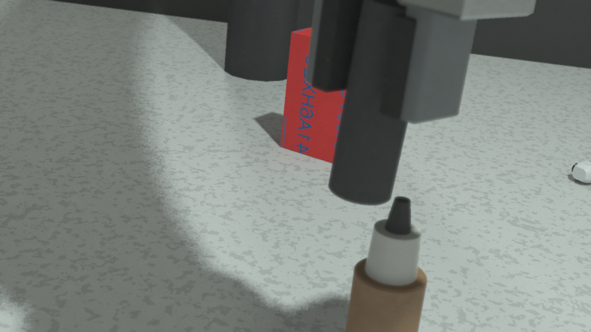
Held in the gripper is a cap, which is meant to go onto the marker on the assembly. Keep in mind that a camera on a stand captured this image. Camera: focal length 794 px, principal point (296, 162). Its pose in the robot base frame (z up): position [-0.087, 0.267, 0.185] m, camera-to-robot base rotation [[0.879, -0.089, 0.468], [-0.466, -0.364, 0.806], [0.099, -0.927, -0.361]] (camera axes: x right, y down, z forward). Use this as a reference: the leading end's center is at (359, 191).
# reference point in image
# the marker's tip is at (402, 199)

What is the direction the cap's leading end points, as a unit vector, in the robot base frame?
[-0.04, 0.05, -1.00]

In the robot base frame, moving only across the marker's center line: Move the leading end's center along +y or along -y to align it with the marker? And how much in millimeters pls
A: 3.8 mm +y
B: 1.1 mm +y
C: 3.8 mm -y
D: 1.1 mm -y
C

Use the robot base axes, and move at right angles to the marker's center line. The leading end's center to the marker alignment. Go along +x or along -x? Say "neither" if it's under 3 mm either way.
+x

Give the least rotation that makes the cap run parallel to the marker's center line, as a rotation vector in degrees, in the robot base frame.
[-3, -2, 0]

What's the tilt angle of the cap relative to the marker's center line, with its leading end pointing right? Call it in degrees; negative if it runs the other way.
-3

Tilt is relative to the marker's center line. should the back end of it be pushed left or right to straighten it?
left

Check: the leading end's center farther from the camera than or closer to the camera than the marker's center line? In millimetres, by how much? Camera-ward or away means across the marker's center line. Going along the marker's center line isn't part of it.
closer, 4.4 mm

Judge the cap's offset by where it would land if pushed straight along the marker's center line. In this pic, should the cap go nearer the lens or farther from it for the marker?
Farther

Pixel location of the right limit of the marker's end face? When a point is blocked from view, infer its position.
(410, 200)

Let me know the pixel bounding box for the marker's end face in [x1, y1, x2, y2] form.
[394, 196, 410, 202]

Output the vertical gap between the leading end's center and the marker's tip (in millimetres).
2.3 mm

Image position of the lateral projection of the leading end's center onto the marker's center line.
(403, 192)

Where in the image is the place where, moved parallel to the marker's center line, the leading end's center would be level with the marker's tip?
(358, 199)
